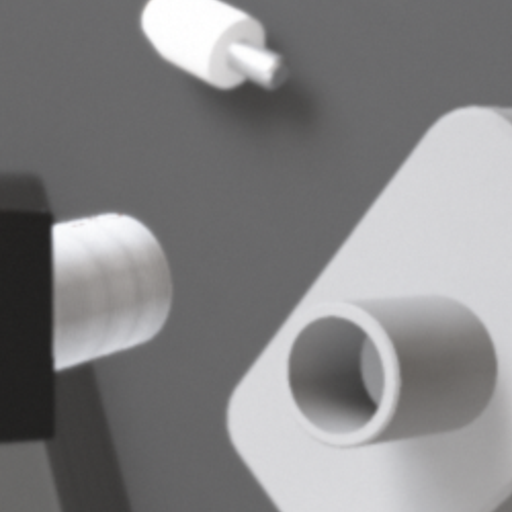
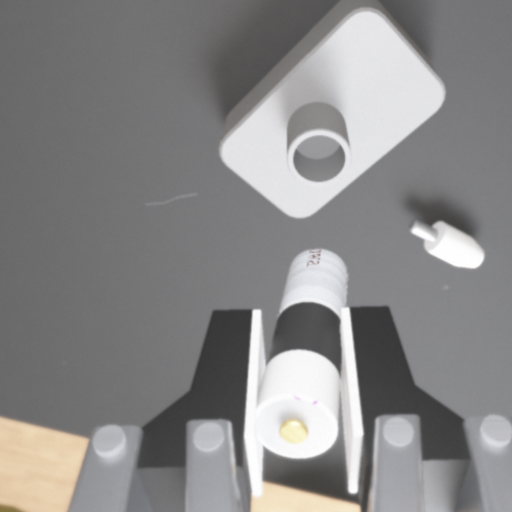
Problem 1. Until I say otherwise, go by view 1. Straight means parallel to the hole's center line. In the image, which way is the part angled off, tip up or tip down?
Tip up

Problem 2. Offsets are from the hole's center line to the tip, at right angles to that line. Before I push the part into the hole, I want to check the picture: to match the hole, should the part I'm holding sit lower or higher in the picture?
lower

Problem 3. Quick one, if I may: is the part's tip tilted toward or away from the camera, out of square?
Away

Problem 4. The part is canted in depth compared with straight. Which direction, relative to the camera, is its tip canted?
Away from the camera

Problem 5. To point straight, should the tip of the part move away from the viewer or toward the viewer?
toward

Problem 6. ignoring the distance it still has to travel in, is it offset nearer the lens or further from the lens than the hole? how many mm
nearer the lens, 2.3 mm

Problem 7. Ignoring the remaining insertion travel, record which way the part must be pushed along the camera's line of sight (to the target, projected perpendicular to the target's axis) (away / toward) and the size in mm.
Away, 2.3 mm
